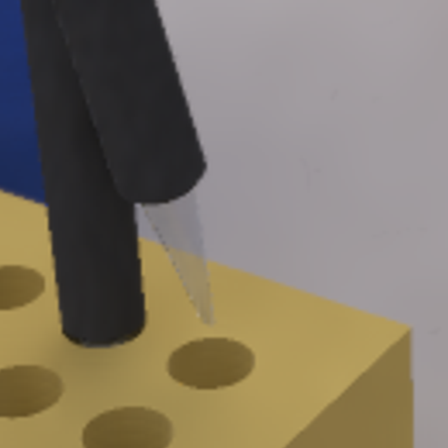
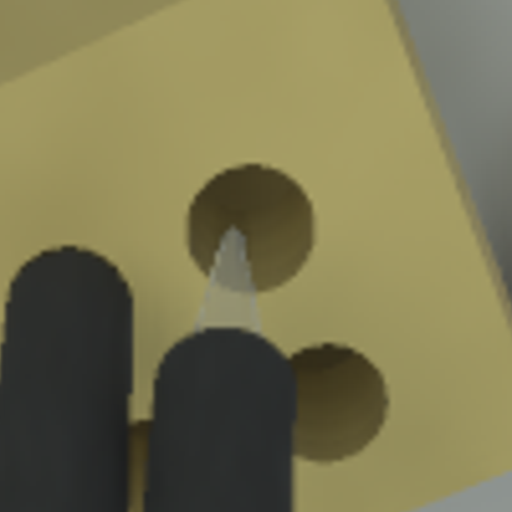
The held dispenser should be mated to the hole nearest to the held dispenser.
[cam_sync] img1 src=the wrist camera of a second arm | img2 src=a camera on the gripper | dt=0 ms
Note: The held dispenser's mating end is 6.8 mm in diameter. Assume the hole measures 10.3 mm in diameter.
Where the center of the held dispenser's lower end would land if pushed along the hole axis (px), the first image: [212, 353]
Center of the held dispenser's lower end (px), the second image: [233, 236]
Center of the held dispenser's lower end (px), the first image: [209, 322]
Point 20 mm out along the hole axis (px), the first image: [199, 215]
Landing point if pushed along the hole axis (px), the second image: [231, 217]
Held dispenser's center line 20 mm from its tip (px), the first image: [163, 182]
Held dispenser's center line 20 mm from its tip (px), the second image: [225, 382]
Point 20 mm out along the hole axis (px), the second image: [258, 324]
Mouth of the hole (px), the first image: [211, 362]

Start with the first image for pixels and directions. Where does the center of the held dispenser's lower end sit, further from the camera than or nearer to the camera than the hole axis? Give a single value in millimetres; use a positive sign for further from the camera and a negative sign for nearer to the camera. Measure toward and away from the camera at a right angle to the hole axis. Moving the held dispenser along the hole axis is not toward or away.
1.8

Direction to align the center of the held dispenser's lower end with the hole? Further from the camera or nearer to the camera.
Nearer
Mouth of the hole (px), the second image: [250, 230]

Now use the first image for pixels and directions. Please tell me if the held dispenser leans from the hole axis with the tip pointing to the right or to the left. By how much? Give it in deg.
Right, 11 deg

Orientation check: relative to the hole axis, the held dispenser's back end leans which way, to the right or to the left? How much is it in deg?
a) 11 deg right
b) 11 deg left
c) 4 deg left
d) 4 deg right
b

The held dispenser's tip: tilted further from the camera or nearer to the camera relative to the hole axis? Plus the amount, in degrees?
Further, 3 deg
